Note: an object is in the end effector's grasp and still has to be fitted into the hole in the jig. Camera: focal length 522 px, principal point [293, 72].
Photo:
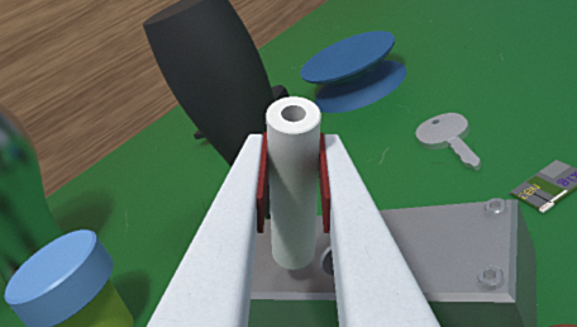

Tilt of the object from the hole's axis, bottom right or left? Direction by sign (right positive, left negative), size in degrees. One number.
-17.1
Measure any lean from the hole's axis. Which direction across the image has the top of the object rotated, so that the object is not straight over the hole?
Right
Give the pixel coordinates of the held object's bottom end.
[293, 250]
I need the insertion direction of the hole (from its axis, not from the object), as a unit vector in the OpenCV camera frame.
[0.40, 0.86, 0.32]
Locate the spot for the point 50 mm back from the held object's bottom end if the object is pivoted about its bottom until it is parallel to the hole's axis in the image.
[222, 117]
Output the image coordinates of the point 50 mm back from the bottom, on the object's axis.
[293, 133]
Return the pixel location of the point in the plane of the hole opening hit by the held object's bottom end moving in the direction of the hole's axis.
[305, 272]
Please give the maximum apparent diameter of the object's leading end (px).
43 px
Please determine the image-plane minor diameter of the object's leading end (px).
38 px
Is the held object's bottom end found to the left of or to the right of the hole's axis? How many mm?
Left, 13 mm
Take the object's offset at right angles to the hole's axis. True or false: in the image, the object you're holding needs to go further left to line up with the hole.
False
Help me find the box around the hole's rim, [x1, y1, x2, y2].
[321, 239, 363, 274]
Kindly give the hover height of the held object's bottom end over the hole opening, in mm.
10 mm
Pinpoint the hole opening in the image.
[342, 256]
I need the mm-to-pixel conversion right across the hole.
3.2
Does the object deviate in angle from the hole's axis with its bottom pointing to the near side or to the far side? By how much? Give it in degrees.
Far side, 23.4°
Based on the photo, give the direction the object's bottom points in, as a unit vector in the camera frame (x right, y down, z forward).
[0.00, 0.80, 0.60]
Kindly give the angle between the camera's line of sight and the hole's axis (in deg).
51.6°
